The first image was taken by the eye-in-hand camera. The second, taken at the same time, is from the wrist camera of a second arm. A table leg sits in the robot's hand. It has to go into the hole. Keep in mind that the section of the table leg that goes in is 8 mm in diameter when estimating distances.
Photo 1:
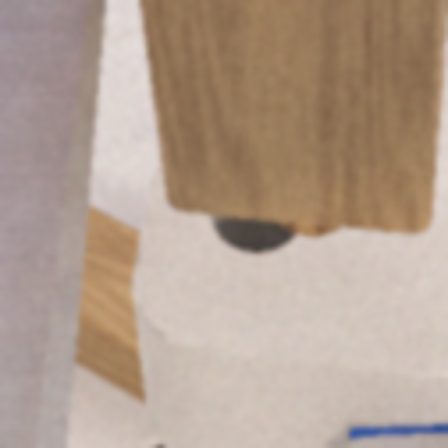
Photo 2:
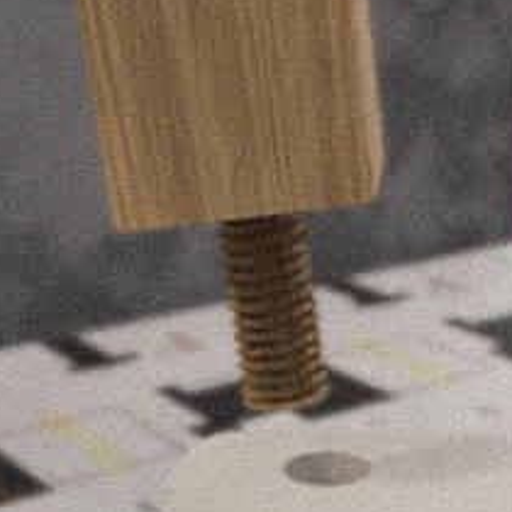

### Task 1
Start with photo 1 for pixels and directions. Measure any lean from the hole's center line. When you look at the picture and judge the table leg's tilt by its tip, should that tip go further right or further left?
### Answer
The tip should go further left.
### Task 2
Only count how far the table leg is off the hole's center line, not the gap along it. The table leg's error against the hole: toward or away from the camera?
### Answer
Toward
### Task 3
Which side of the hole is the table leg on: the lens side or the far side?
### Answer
the lens side
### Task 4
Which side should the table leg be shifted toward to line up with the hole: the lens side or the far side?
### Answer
the far side
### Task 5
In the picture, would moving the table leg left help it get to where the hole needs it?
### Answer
Yes
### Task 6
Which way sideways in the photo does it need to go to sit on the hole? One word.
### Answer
left
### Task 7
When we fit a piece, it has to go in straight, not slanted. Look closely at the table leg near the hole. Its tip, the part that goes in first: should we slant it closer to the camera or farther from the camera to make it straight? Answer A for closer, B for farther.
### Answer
A
